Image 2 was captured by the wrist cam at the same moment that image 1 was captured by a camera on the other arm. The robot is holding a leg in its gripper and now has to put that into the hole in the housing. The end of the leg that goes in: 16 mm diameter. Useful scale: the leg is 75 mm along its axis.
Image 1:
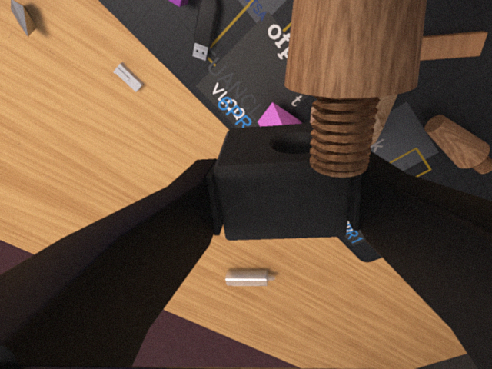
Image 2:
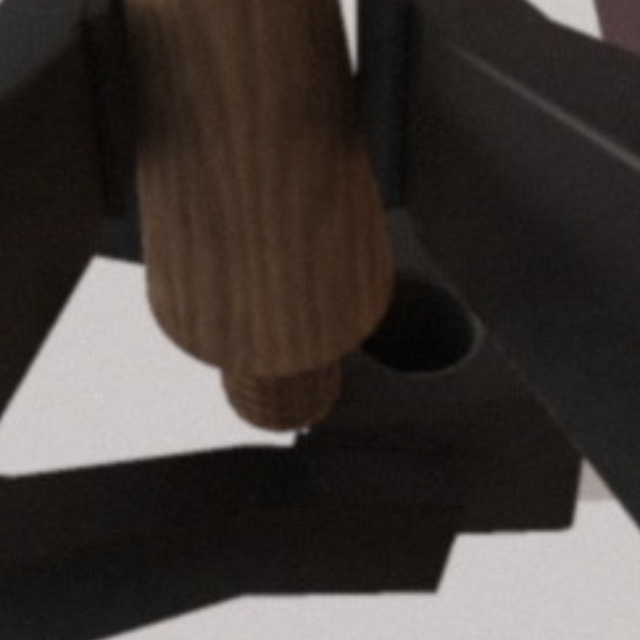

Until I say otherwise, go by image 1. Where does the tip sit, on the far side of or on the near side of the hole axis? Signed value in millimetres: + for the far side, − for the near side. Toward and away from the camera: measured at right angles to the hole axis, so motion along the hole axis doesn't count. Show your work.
Image 1: tip at [338, 164], hole at [297, 142]
Image 2: tip at [281, 383], hole at [412, 319]
Let g be the gap along the axis, d the offset away from image 1's camera, and s the offset to the right in image 1
s ≈ 12.3 mm
In image 1 it looks -6.5 mm out along the axis: 0.92 g + 0.38 d - 0.03 s = -6.5
In image 2 it looks -17.1 mm across the axis (right is positive): 1.0 d + 0.01 s = -17.1
Solving: g = 0.4 mm, d = -17.2 mm
Answer: -17.2

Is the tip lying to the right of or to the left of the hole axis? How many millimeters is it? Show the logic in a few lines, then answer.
Tip at [338, 164], hole at [297, 142]
Gap along the axis ≈ 0.4 mm
Pushed straight in, it lands at [337, 165]
Its miss has a component of 41.1 px right
Scale that way ≈ 3.33 px/mm
Offset = 41.1 / 3.33 = 12.3 mm
Answer: 12.3 mm right

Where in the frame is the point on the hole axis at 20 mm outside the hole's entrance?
[296, 80]

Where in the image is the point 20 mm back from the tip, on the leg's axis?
[346, 90]

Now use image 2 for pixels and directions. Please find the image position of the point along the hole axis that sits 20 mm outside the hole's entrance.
[412, 214]

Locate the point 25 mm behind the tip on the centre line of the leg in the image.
[264, 255]

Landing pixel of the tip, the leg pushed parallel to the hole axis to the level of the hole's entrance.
[281, 385]

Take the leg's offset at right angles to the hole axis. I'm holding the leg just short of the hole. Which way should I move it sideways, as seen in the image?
Right.

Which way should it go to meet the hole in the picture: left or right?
Right
